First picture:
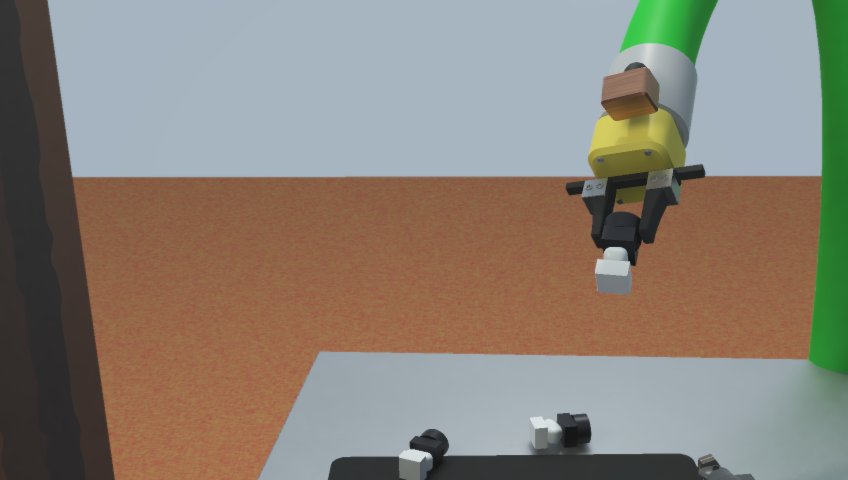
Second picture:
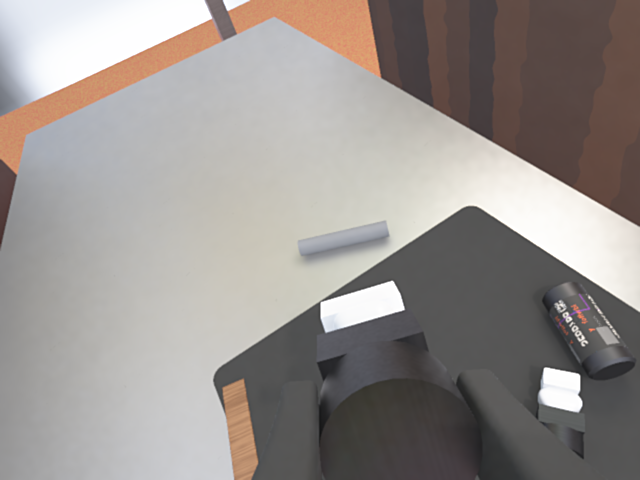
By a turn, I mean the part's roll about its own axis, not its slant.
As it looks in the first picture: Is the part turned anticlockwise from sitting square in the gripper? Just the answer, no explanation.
No
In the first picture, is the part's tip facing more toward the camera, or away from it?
Toward
